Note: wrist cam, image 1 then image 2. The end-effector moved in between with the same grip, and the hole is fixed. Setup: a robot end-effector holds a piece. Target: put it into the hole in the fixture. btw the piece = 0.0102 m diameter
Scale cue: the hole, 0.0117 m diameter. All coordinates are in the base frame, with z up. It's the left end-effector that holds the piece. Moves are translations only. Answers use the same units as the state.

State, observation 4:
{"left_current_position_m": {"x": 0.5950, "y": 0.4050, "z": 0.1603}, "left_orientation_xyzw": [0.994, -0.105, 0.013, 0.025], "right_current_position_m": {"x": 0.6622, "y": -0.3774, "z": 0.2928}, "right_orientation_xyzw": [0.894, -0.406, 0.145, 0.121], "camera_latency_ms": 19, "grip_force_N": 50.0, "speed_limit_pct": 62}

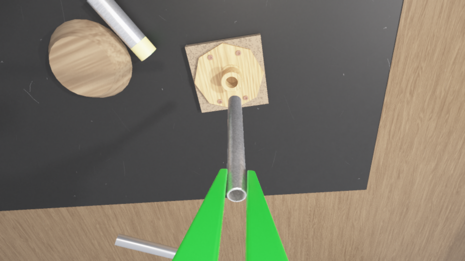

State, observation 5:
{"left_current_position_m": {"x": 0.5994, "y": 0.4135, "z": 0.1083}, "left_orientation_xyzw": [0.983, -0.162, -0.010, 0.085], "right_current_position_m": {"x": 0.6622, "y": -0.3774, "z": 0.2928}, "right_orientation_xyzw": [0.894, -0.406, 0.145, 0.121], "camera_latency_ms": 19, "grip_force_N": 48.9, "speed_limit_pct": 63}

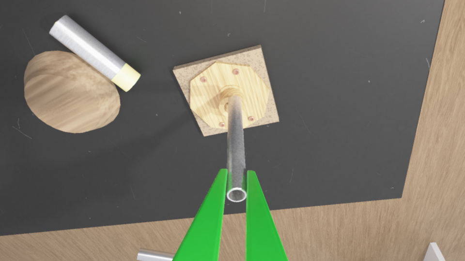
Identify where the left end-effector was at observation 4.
{"x": 0.5950, "y": 0.4050, "z": 0.1603}

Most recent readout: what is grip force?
48.9 N
